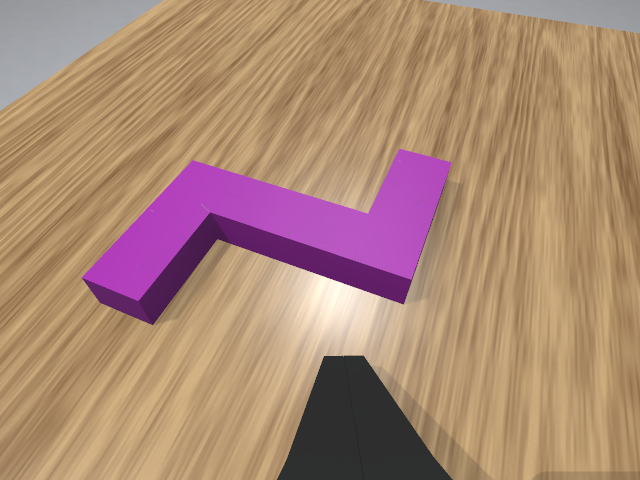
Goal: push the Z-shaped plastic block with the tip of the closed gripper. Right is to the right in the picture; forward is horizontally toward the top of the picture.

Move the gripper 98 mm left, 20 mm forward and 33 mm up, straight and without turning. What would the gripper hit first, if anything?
Nothing
